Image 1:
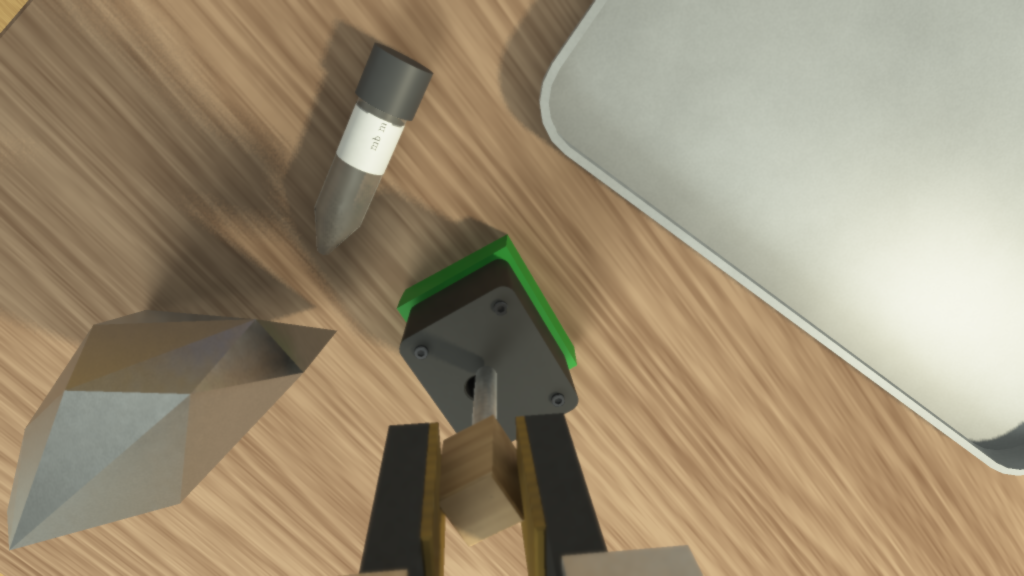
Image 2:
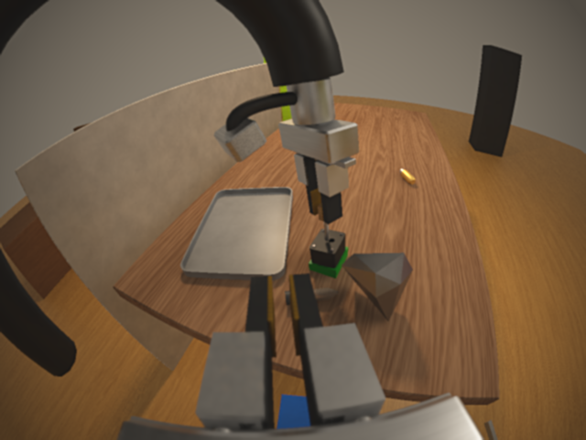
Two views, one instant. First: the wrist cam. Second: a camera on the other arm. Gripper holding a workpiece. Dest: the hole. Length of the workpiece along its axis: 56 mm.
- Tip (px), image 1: [486, 375]
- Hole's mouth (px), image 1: [479, 388]
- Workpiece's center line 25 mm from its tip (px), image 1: [484, 423]
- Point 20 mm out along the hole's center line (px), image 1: [479, 425]
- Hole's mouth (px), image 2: [331, 240]
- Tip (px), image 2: [327, 239]
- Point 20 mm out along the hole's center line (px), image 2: [330, 228]
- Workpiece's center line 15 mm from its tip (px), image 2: [326, 230]
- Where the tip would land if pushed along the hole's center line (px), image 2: [327, 241]
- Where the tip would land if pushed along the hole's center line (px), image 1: [486, 369]
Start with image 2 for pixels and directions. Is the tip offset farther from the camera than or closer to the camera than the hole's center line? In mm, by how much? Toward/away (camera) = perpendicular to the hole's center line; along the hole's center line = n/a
2 mm closer
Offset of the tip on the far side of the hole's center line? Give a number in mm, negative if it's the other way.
-2
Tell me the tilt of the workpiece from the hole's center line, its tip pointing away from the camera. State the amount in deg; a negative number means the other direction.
2
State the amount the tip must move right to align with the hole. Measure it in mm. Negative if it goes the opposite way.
6
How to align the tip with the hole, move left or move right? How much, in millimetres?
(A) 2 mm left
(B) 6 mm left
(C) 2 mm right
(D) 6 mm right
D
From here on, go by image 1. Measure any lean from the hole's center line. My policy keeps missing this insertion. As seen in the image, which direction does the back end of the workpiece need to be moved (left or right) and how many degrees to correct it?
Right, 2 degrees
